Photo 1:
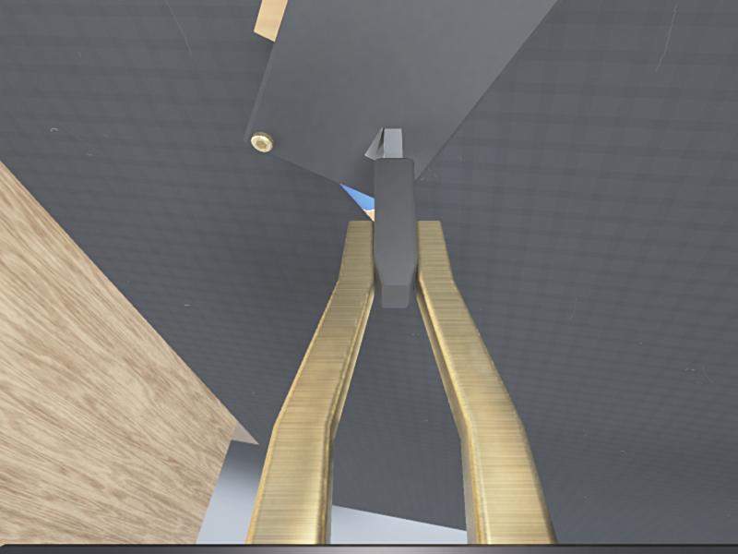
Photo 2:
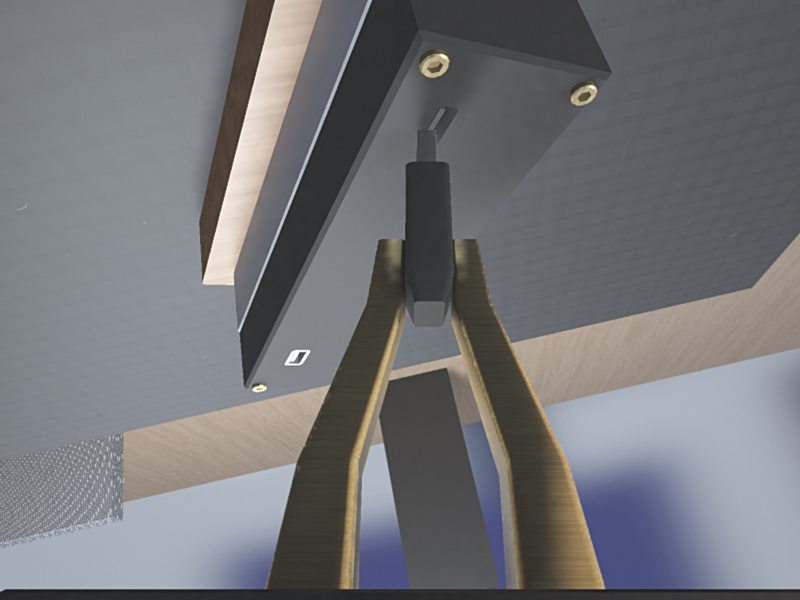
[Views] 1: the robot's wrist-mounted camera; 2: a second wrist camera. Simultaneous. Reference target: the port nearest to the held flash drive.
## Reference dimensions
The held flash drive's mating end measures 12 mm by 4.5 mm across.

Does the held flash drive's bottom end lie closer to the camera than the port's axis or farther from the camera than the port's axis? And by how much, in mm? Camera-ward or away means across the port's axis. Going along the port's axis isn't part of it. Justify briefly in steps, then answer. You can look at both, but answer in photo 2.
Photo 2: tip at (425, 147), port at (438, 126)
Photo 1: tip at (392, 144), port at (381, 145)
Let g be the gap along the axis, d the offset away from photo 2's camera, and s the offset to the right in photo 2
s ≈ -4.2 mm
In photo 2 it looks 3.7 mm out along the axis: 0.76 g + 0.65 d + 0.01 s = 3.7
In photo 1 it looks -1.2 mm out along the axis: 0.72 g - 0.64 d + 0.27 s = -1.2
Solving: g = 2.5 mm, d = 2.9 mm
Answer: farther, 2.9 mm
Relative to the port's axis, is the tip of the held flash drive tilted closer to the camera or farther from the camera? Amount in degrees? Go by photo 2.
farther, 5°
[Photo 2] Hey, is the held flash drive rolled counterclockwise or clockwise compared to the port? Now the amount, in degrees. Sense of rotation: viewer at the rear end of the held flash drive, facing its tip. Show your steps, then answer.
Across its tip, its midline runs from (416, 147) to (435, 147)
Matched to the port, that would run from (417, 144) to (434, 149)
So it's rolled about 23° counterclockwise
Answer: counterclockwise, 23°
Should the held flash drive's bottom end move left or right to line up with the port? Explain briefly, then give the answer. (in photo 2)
Tip at (425, 147), port at (438, 126)
Gap along the axis ≈ 2.5 mm
Pushed straight in, it lands at (423, 139)
Its miss has a component of 17.6 px left
Scale that way ≈ 4.18 px/mm
Offset = 17.6 / 4.18 = 4.2 mm
Answer: right
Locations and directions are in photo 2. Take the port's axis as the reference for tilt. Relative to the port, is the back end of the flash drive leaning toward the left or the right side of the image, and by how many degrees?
Toward the left side, 10 degrees
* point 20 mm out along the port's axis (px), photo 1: (366, 201)
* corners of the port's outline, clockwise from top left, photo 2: (440, 105), (459, 108), (436, 145), (418, 143)
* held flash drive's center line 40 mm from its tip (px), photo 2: (428, 290)
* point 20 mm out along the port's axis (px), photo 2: (457, 193)
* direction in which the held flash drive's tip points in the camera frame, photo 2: [0.00, -0.87, 0.50]
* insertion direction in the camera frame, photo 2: [-0.20, -0.87, 0.45]
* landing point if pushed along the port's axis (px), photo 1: (394, 137)
